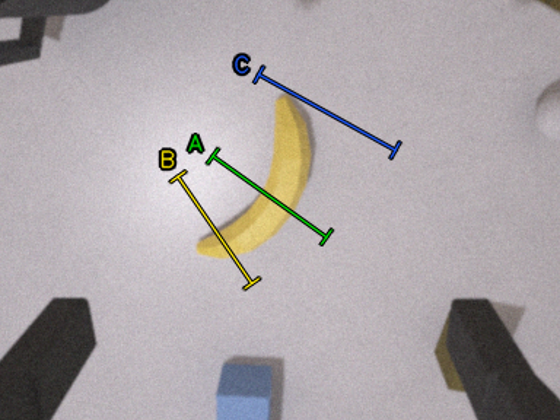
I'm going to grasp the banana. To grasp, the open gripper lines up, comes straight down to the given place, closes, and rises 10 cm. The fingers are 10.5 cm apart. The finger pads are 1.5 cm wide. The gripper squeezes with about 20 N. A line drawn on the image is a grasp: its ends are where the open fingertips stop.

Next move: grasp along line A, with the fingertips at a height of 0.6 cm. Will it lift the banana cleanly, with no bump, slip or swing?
Yes
